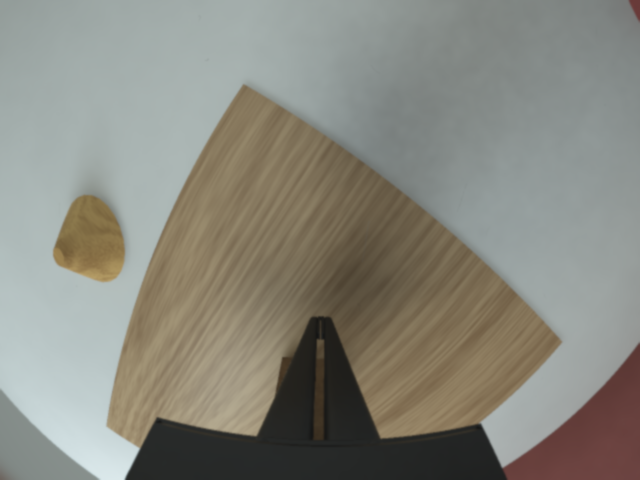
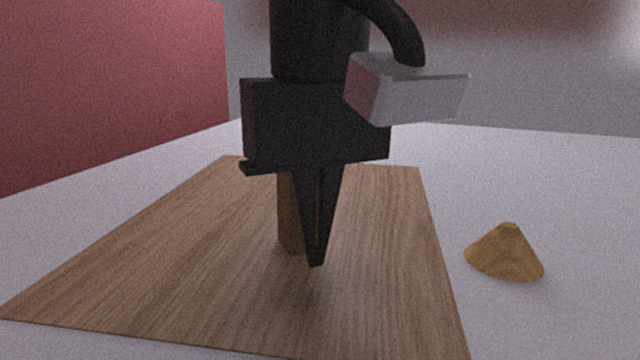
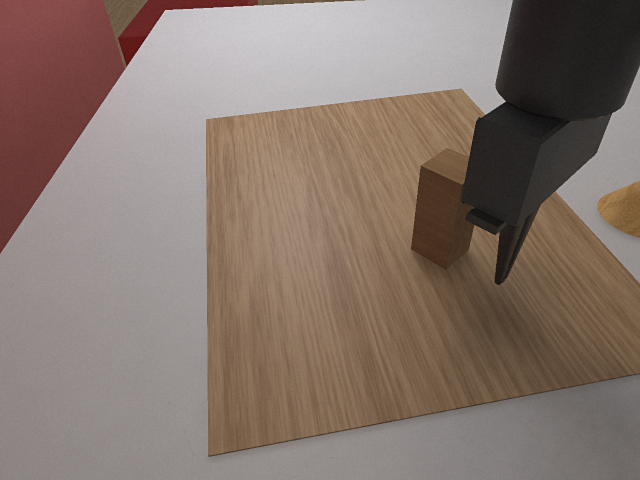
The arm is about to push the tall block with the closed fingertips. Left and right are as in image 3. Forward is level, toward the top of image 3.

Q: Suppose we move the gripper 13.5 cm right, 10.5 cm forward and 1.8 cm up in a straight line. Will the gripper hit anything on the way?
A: No
